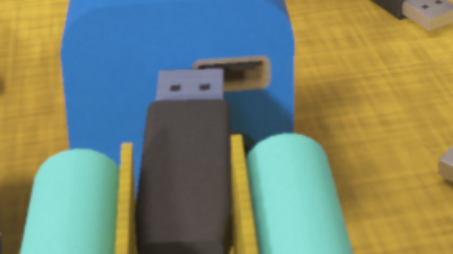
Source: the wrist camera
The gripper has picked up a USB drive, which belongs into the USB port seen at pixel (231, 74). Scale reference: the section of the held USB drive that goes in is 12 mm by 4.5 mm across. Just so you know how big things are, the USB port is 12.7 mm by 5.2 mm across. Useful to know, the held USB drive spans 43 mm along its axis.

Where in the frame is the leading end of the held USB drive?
x=191, y=78
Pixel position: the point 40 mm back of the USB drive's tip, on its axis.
x=183, y=245
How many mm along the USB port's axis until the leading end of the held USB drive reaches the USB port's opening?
0.9 mm
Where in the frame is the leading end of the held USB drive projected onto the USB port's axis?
x=231, y=77
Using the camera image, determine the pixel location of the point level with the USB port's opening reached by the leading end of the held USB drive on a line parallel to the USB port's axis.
x=191, y=76
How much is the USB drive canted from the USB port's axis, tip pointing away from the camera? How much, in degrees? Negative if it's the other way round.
-1
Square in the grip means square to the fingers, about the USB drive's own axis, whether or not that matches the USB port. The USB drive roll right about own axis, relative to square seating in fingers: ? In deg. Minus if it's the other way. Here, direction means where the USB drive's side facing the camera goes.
0
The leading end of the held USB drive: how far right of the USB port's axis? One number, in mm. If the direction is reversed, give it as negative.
-7.6
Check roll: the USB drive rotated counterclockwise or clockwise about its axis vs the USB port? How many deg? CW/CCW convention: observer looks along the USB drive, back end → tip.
0°
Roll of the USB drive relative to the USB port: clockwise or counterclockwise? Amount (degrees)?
0°
